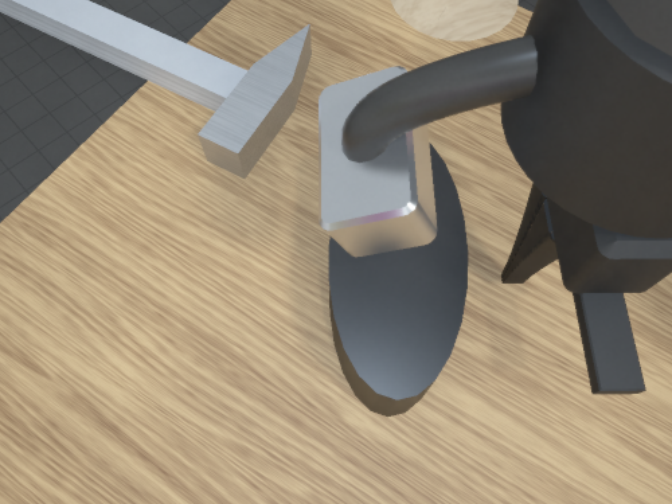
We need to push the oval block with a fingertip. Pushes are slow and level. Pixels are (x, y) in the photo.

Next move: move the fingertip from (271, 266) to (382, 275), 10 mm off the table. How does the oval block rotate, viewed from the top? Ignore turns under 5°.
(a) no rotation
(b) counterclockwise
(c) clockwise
a
